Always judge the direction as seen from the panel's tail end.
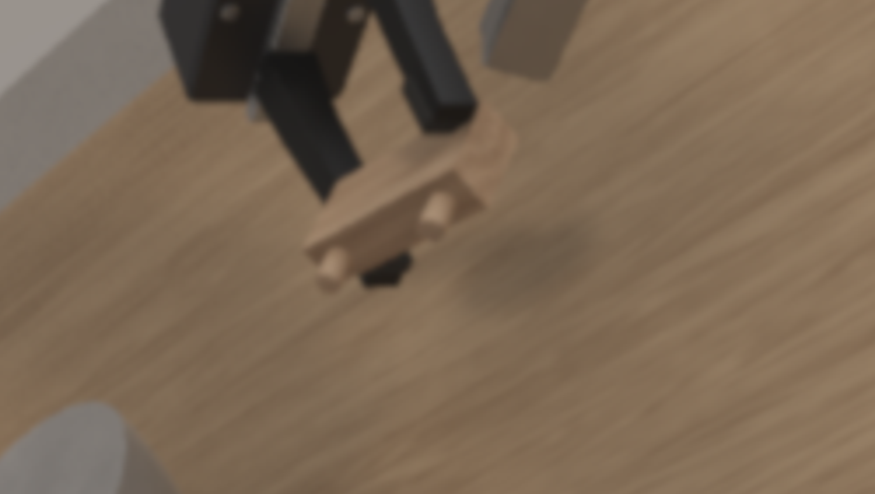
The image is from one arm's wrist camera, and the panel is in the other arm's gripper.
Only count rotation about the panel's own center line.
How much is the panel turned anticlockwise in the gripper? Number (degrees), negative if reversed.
30
